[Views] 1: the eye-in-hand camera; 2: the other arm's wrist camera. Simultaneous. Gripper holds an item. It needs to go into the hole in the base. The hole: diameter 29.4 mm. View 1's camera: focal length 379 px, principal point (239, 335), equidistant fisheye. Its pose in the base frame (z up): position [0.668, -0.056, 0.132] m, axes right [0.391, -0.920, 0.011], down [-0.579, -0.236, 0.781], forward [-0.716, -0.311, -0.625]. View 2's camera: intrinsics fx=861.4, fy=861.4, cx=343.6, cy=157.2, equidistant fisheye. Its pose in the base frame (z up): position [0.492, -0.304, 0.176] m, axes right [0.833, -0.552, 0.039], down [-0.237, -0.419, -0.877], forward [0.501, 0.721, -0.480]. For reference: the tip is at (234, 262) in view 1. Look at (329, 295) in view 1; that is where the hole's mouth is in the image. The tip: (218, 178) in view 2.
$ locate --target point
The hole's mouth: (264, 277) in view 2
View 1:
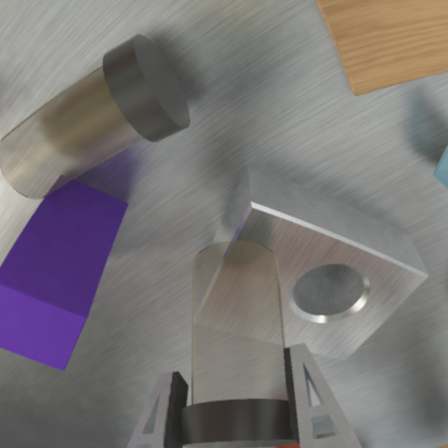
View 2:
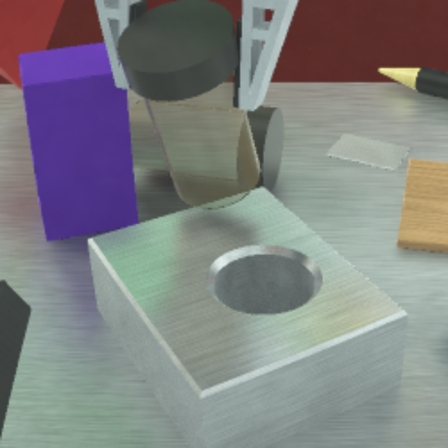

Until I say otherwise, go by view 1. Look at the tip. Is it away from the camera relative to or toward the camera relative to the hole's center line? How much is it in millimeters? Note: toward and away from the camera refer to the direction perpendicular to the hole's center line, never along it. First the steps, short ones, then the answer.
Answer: View 1: tip at (234, 262), hole at (329, 295)
View 2: tip at (218, 178), hole at (264, 277)
Let g be the gap along the axis, d the offset away from view 1's camera, and s the offset to the right in view 1
s ≈ -32.0 mm
In view 1 it looks -17.7 mm out along the axis: 0.73 g + 0.68 d + 0.1 s = -17.7
In view 2 it looks 31.9 mm out along the axis: 0.8 g - 0.53 d - 0.27 s = 31.9
Solving: g = 8.7 mm, d = -30.7 mm
Answer: 30.7 mm toward
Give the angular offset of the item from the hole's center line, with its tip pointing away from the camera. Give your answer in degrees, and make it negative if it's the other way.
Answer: -18
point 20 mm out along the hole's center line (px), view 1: (338, 334)
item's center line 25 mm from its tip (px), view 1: (237, 333)
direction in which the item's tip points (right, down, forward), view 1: [-0.04, -0.94, 0.35]
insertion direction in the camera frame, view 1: [-0.01, -0.78, 0.62]
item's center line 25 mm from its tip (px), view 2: (200, 121)
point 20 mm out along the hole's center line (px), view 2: (263, 219)
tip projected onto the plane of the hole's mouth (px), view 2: (219, 201)
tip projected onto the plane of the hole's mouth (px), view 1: (234, 246)
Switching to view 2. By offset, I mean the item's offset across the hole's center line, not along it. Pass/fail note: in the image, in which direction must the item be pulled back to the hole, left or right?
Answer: Right
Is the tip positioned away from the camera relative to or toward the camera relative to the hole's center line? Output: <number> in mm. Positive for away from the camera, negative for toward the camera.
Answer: 42.4
